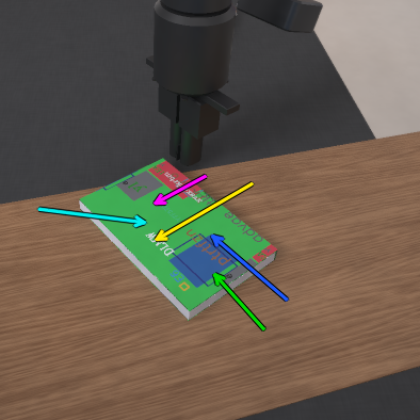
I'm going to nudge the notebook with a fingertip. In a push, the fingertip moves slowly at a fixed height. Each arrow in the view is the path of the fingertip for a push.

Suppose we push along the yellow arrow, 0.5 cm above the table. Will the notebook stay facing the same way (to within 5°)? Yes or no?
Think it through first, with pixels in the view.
The push goes from (251, 184) to (156, 239).
In the view, it goes mostly left.
The center of mass is at (173, 228).
The push's line passes through the center of mass.
Pushing left, through the center of mass, slides it with almost no turn.
Answer: Yes
